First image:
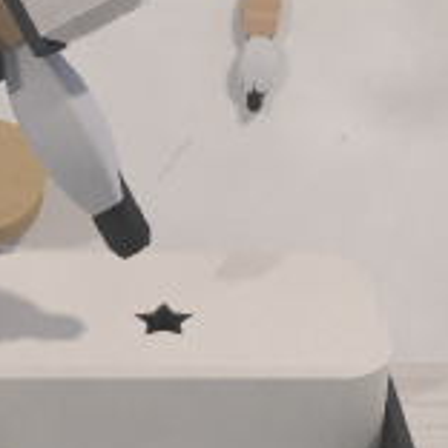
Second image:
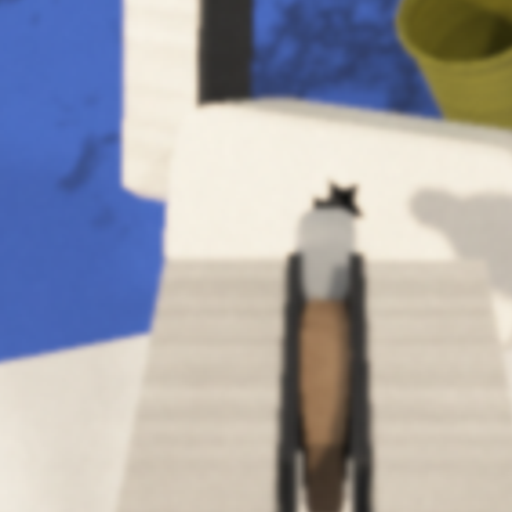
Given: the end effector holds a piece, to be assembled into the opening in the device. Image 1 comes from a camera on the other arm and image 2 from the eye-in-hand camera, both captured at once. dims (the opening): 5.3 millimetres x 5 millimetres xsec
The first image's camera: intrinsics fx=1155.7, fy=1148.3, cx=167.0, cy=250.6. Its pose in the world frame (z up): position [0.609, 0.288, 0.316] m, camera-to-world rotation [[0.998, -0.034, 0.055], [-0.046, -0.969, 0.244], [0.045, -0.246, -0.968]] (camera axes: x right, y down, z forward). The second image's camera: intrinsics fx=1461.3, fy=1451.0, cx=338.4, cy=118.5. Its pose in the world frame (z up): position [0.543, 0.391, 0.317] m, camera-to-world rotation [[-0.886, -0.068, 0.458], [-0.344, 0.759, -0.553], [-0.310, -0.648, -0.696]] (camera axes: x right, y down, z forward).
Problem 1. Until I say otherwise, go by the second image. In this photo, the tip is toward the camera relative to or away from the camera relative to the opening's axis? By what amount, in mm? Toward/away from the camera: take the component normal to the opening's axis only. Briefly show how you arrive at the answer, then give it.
The second image: tip at x=326, y=207, opening at x=341, y=204
The first image: tip at x=135, y=252, opening at x=163, y=320
Let g be the gap along the axis, d the offset away from the second image's camera, and s the offset downward in the second image
s ≈ 0.0 mm
In the second image it looks 1.6 mm out along the axis: 0.48 g + 0.88 d = 1.6
In the first image it looks 6.6 mm out along the axis: 0.82 g + 0.21 d + 0.53 s = 6.6
Solving: g = 8.8 mm, d = -3.0 mm
Final answer: toward, 3.0 mm
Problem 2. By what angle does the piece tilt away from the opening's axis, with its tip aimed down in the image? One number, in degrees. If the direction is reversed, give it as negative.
-28
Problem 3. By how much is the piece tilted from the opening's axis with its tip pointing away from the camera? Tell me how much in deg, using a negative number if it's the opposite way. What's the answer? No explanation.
21
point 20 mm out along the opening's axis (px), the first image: x=163, y=145
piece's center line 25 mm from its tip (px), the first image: x=9, y=22
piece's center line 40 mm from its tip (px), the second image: x=324, y=457
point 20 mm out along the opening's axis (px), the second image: x=245, y=228
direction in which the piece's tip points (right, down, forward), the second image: [-0.01, -0.43, 0.90]
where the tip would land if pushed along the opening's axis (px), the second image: x=364, y=198
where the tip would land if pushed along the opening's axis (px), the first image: x=136, y=326
